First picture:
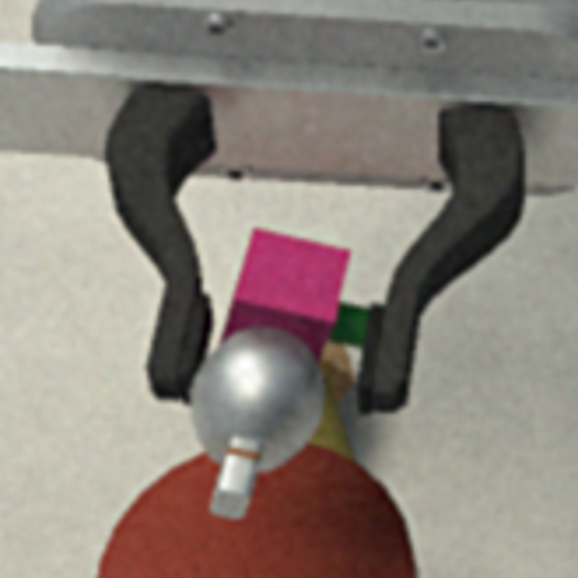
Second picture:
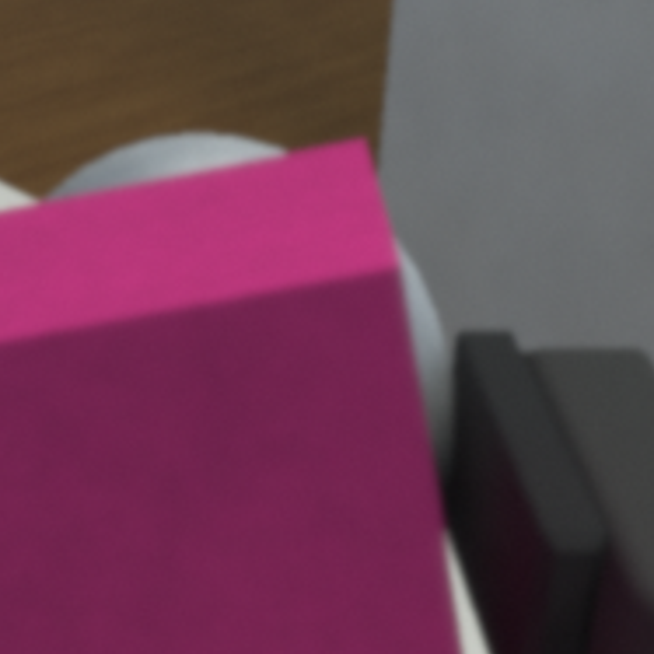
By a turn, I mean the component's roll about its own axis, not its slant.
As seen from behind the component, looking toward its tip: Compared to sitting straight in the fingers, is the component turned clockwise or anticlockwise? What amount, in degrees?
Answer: 13.1 degrees anticlockwise
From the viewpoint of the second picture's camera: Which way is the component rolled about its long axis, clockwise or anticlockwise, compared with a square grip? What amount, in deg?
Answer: 13.1 degrees anticlockwise
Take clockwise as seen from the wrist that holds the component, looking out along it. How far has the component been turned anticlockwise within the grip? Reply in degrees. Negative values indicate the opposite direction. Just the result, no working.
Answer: 13.1
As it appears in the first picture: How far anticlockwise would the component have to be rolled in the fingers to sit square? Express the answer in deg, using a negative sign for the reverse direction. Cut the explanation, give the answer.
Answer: 13.1
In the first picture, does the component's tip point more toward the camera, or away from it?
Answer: Toward
